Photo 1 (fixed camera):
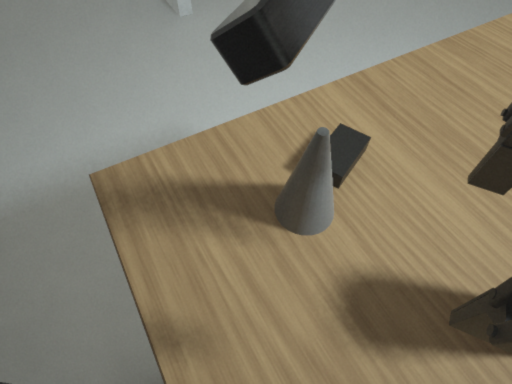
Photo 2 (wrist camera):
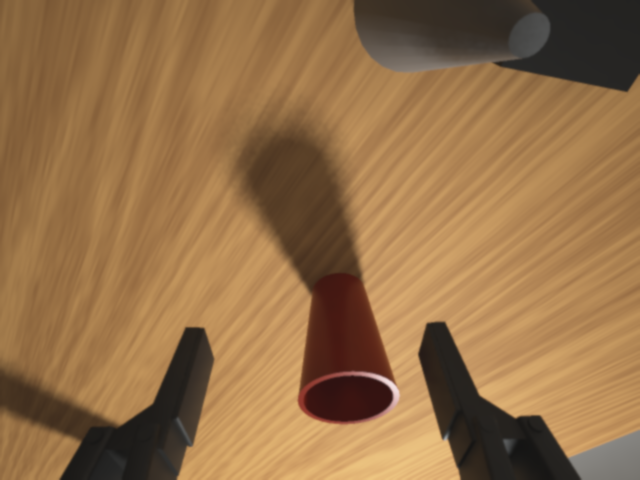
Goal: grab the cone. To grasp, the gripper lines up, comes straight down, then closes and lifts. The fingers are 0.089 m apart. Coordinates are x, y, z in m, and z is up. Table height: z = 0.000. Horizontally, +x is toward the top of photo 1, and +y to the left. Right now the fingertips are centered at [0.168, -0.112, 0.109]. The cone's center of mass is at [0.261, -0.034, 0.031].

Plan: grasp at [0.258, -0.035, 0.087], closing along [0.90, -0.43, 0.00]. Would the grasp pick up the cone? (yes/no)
yes
